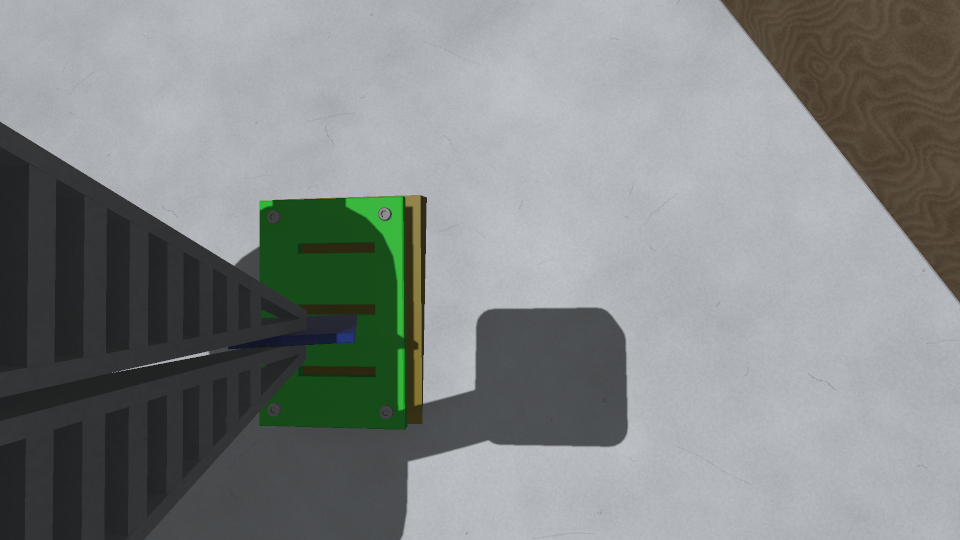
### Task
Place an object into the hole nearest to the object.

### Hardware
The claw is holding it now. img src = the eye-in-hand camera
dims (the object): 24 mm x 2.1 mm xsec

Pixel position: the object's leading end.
[311, 319]

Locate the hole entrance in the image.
[335, 309]

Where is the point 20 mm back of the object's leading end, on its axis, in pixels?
[301, 331]

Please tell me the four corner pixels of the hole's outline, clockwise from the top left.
[297, 304], [374, 304], [374, 314], [297, 314]

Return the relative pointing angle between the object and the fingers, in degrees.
30°

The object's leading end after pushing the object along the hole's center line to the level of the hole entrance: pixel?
[341, 313]

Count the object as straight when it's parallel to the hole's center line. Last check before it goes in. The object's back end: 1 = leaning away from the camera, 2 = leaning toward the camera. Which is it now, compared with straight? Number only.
2

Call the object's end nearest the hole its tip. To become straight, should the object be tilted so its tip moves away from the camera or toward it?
It should be tilted so its tip moves toward the camera.

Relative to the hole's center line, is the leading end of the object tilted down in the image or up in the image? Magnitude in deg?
up, 6°

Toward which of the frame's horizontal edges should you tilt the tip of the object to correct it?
Toward the bottom edge

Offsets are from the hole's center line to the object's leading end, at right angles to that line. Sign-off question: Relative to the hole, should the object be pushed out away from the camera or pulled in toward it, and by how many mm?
Out away from the camera, 1.6 mm

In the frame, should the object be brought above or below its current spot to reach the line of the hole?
Above
